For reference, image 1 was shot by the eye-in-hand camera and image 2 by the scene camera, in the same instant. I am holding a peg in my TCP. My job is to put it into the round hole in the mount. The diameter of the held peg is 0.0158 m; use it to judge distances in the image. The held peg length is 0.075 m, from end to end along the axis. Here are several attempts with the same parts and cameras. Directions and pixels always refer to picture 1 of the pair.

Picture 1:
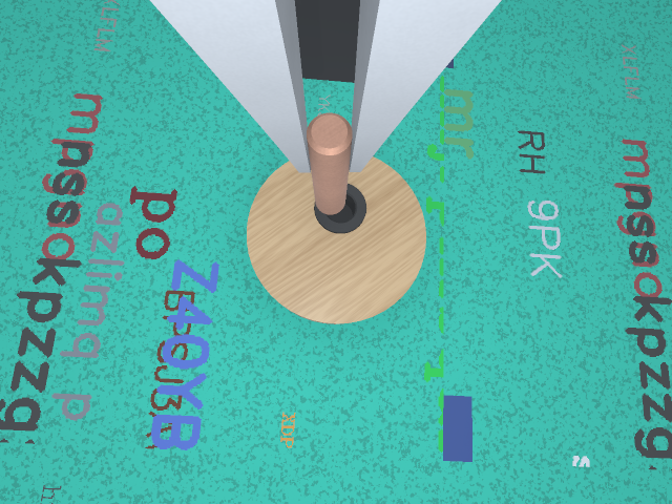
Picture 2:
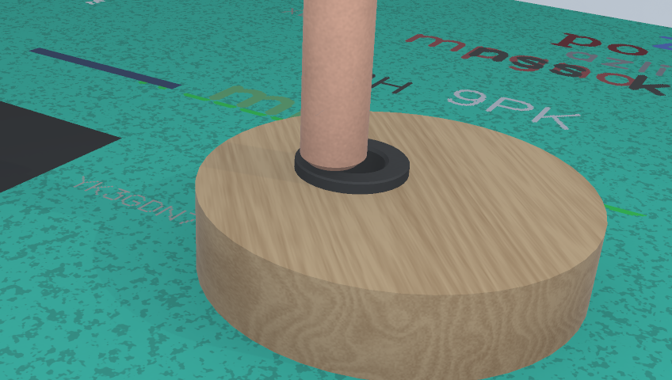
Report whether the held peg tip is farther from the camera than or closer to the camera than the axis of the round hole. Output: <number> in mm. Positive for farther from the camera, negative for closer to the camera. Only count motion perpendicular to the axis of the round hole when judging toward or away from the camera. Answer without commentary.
1.6
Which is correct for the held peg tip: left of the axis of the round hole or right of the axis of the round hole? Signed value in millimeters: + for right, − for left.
-5.8
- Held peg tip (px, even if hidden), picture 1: (330, 201)
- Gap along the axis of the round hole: 1.1 mm

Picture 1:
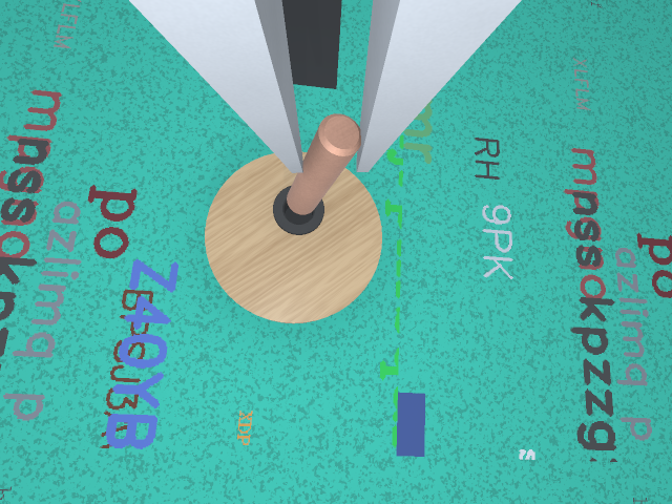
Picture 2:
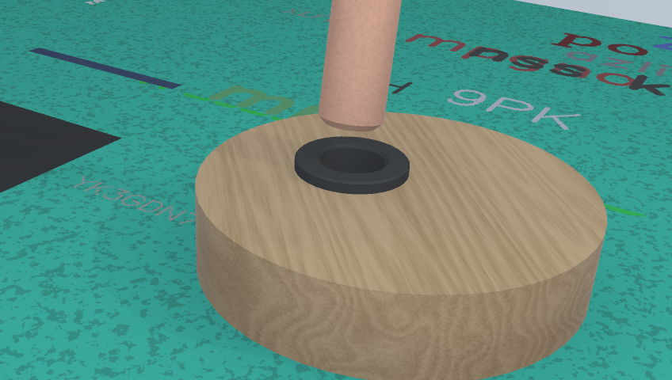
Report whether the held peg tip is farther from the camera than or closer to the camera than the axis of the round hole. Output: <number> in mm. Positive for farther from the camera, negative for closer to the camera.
1.8
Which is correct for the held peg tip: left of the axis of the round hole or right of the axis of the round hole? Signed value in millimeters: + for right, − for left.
1.1
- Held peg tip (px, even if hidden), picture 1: (301, 201)
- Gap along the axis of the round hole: 7.8 mm

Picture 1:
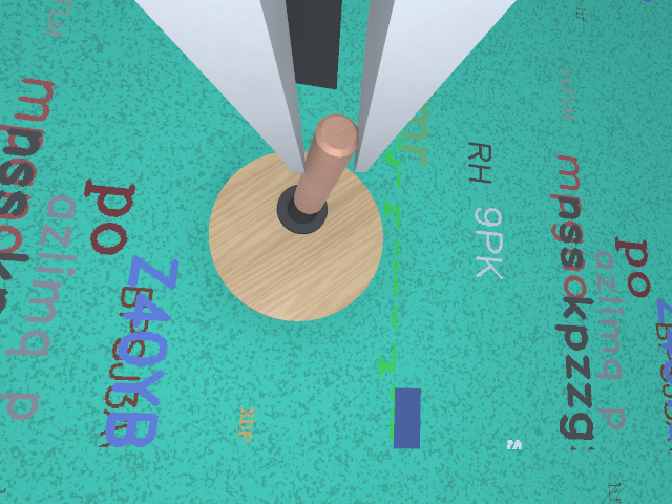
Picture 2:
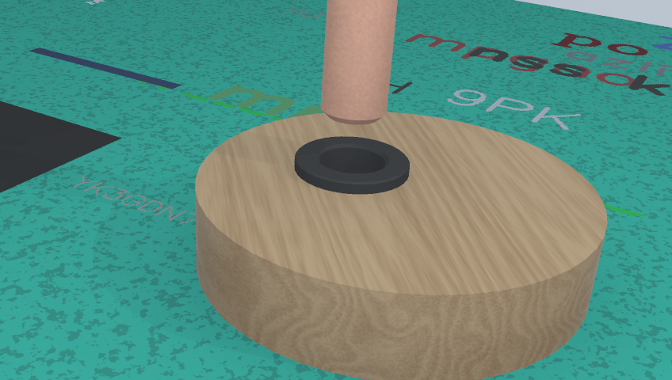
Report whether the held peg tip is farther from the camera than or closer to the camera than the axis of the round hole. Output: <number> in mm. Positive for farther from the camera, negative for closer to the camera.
2.1
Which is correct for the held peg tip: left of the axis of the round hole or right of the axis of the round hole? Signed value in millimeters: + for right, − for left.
1.5
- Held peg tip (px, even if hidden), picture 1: (308, 200)
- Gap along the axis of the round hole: 9.9 mm

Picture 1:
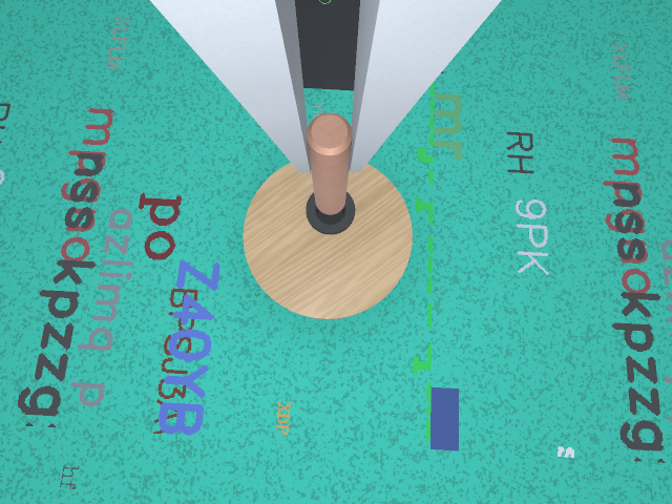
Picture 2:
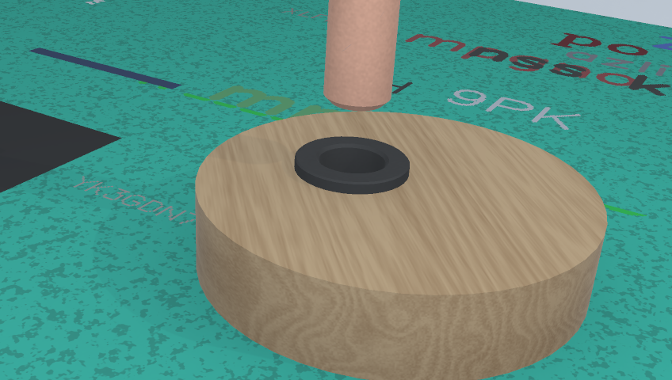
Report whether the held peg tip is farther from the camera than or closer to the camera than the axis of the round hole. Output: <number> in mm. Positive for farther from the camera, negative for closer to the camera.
0.0
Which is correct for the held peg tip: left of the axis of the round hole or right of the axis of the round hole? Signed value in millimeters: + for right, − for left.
0.0
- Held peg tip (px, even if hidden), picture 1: (330, 201)
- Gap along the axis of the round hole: 14.4 mm
